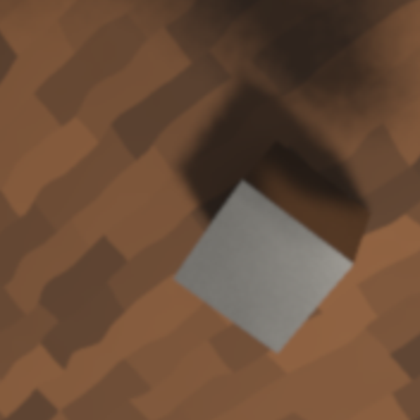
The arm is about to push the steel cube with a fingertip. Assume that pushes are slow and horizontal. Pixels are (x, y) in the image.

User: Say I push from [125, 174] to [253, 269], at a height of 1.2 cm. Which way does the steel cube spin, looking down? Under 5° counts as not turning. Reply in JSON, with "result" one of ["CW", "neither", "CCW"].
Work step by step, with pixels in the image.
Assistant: In the image, it goes mostly right.
The center of mass is at [275, 243].
The push's line passes below the center of mass.
Pushing right, below the center of mass, turns it counterclockwise.
Answer: {"result": "CCW"}
